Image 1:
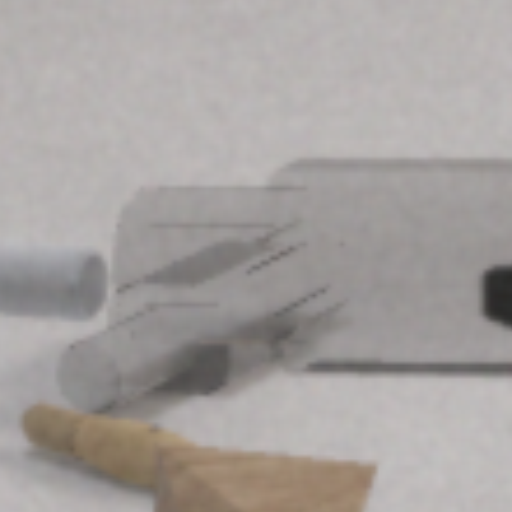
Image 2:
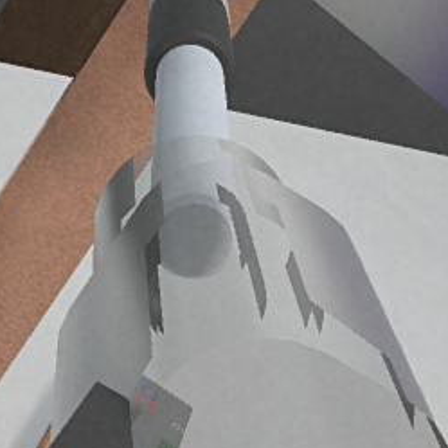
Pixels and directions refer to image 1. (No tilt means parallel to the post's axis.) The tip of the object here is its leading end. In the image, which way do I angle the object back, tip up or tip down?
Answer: Tip up
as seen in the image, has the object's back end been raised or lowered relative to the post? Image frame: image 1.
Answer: it's been raised.
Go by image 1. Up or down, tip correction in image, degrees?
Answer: Up 4°
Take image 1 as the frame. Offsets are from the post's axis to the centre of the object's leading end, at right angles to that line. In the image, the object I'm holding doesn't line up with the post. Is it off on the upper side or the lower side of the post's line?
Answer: upper
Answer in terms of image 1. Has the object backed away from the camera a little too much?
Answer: No
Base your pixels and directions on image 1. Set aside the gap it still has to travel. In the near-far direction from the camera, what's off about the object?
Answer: It's too near the camera.
